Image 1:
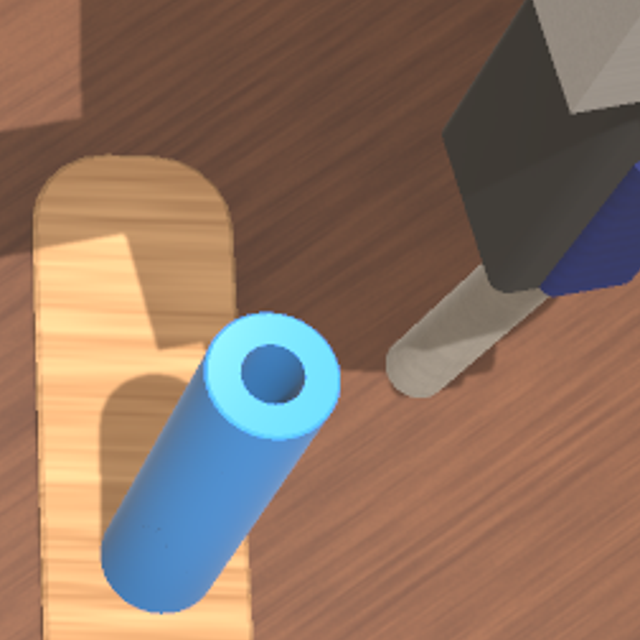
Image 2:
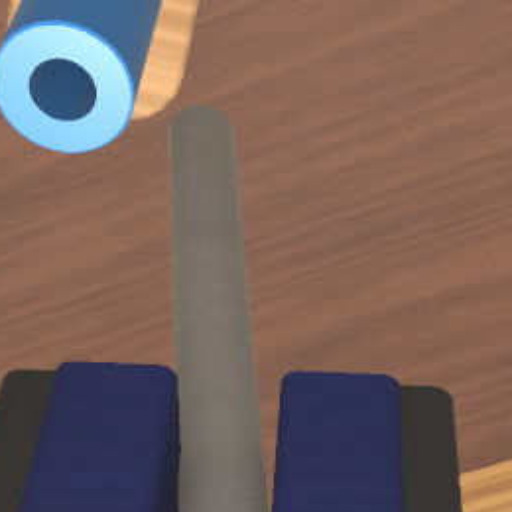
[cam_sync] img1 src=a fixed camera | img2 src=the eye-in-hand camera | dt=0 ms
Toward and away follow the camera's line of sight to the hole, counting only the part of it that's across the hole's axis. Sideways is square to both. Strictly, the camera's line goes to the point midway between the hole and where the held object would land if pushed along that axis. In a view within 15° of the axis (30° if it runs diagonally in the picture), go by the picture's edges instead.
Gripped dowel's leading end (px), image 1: [416, 368]
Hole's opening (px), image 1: [273, 374]
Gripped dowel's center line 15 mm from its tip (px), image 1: [463, 326]
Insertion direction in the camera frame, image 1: [-0.01, 0.34, 0.94]
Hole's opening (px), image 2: [62, 90]
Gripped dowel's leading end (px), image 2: [201, 134]
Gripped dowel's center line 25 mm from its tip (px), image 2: [207, 246]
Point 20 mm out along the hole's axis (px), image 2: [35, 166]
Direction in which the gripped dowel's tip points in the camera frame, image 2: [-0.13, -0.69, 0.71]
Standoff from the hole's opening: 3.0 mm
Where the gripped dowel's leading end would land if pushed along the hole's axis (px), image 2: [203, 124]
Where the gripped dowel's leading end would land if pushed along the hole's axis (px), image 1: [409, 376]

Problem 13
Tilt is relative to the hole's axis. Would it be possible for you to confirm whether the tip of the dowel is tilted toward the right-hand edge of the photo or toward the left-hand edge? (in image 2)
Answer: It is tilted toward the left-hand edge.

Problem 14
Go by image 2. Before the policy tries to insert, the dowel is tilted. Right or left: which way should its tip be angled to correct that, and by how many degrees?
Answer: Right, 7 degrees

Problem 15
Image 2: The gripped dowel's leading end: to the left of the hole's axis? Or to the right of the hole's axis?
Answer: Right

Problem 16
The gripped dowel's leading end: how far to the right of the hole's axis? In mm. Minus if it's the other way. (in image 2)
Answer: 18.0

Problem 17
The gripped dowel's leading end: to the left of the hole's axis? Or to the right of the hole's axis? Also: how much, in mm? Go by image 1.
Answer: 18.1 mm right

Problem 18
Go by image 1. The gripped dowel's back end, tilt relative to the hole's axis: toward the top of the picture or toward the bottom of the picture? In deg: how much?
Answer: 1° down
